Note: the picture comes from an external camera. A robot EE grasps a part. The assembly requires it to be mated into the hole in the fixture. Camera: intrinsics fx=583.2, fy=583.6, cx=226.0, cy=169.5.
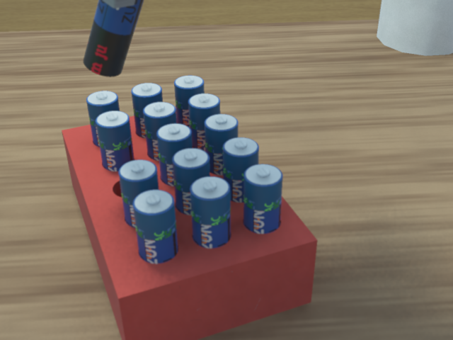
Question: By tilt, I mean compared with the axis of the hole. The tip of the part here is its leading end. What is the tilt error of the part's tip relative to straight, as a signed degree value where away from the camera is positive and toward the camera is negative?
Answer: +7.7°

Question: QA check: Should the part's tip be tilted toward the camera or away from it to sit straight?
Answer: The tip should be tilted 7.7° toward the camera.

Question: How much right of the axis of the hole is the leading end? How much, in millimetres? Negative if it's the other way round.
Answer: -4

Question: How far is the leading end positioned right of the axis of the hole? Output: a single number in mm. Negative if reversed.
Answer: -4

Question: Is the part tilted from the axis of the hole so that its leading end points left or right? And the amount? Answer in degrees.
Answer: 20.6 degrees left
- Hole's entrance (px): (130, 187)
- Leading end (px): (102, 66)
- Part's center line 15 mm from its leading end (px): (112, 30)
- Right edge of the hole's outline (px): (147, 185)
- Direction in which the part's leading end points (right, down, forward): [-0.36, 0.74, 0.57]
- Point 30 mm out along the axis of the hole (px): (122, 125)
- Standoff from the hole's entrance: 56 mm
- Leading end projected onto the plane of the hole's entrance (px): (120, 190)
